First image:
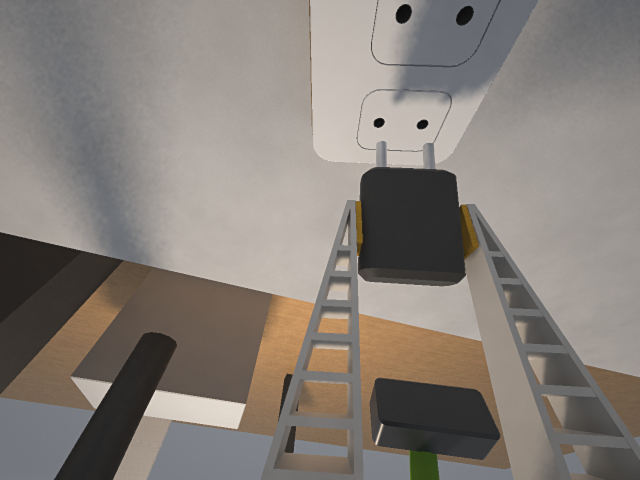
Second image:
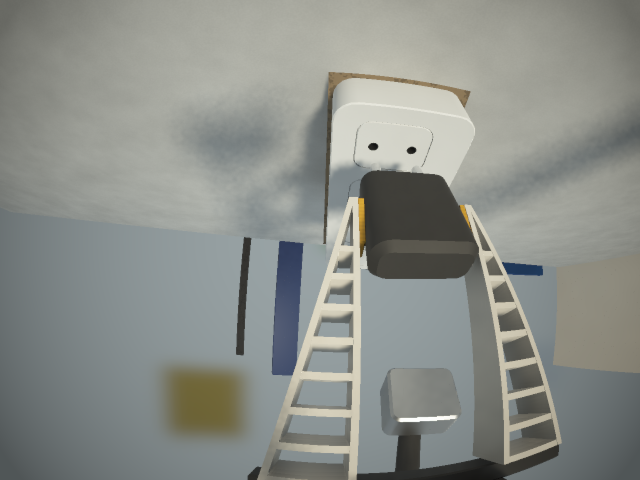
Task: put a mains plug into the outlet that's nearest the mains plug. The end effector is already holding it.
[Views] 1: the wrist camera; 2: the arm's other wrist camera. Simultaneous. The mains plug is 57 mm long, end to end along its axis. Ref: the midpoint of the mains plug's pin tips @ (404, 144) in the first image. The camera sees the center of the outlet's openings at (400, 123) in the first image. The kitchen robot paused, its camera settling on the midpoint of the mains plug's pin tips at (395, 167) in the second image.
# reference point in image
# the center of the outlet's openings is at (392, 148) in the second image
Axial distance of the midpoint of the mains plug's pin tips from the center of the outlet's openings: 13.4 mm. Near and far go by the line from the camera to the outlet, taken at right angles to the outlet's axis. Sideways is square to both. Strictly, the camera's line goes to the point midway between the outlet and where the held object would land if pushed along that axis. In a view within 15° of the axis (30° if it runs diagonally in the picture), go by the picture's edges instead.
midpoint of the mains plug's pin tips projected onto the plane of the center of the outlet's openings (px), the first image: (401, 123)
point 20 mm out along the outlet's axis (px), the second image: (398, 178)
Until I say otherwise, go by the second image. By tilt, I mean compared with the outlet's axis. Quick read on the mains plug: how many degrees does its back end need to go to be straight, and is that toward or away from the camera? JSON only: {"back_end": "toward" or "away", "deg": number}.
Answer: {"back_end": "away", "deg": 13}
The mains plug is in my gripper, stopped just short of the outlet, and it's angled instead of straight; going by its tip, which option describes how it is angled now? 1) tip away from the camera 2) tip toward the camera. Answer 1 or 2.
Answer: 1
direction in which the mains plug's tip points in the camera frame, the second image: [0.04, -0.71, 0.71]
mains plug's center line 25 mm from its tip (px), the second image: (407, 201)
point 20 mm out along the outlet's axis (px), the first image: (406, 155)
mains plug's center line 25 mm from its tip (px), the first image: (406, 199)
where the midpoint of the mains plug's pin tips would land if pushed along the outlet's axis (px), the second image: (392, 148)
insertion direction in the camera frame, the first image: [0.05, -0.86, 0.51]
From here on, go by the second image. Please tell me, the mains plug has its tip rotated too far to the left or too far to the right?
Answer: Too far to the left.
